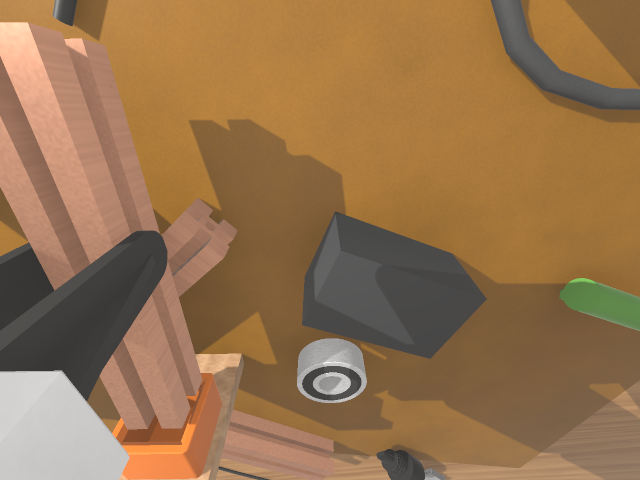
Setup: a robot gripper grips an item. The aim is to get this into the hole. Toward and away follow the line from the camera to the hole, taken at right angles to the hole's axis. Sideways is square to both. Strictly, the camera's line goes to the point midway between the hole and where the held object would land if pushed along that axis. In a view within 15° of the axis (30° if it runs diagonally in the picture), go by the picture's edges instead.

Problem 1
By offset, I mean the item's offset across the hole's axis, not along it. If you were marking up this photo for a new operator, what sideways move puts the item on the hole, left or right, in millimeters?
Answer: Left, 2.0 mm

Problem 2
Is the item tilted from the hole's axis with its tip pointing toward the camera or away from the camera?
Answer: toward

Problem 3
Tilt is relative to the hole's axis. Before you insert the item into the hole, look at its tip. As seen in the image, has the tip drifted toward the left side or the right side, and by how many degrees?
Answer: The left side, 3 degrees

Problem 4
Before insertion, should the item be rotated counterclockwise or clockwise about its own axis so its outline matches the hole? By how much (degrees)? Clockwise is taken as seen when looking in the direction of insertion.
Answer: 0 deg
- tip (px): x=168, y=402
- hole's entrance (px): x=163, y=408
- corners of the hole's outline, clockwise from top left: x=150, y=382, x=200, y=382, x=179, y=438, x=120, y=439
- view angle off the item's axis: 42 deg
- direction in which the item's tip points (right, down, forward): [0.01, 0.90, 0.43]
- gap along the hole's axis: 2.7 mm
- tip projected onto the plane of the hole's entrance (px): x=170, y=406
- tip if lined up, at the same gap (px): x=161, y=404
